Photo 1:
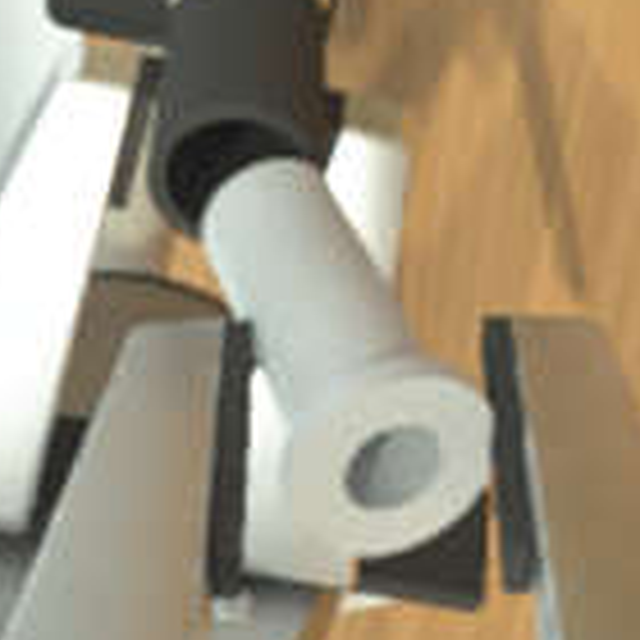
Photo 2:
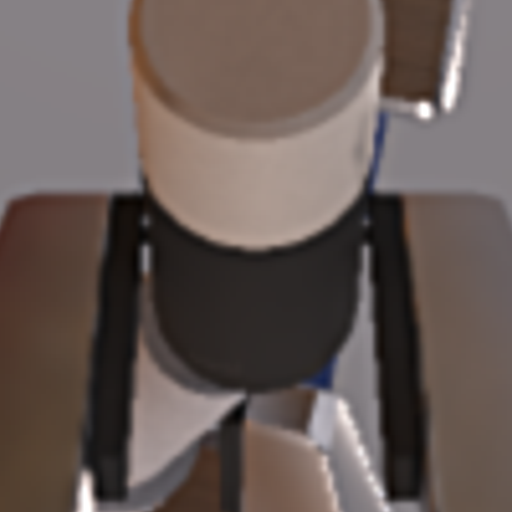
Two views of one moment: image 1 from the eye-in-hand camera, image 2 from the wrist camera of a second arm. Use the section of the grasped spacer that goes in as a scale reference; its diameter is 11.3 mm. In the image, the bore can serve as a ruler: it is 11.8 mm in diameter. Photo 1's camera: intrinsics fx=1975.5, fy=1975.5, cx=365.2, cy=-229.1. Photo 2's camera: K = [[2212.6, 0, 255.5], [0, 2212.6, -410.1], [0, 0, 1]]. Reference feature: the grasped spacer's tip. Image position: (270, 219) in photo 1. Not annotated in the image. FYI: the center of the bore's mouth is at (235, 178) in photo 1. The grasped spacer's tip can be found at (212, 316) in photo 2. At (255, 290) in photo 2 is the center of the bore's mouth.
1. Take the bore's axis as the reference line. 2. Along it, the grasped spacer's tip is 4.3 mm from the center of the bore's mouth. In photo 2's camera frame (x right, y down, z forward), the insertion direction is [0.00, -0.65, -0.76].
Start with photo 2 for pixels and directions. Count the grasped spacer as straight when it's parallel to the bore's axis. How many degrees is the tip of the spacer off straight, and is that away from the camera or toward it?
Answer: 5°, toward the camera
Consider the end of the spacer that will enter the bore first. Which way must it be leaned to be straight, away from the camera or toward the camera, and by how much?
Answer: Away from the camera, 5°
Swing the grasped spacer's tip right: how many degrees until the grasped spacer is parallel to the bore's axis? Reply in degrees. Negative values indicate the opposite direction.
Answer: -18
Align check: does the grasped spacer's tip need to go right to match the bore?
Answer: yes
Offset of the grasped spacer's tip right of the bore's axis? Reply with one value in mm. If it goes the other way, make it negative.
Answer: -3.2
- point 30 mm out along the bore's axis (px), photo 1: (213, 443)
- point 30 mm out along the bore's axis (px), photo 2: (255, 439)
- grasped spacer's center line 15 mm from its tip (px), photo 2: (153, 375)
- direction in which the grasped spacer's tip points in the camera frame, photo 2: [0.32, -0.55, -0.77]
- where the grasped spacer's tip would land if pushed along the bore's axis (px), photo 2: (211, 292)
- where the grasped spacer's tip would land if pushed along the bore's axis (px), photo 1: (272, 187)
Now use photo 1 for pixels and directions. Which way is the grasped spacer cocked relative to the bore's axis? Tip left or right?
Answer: left
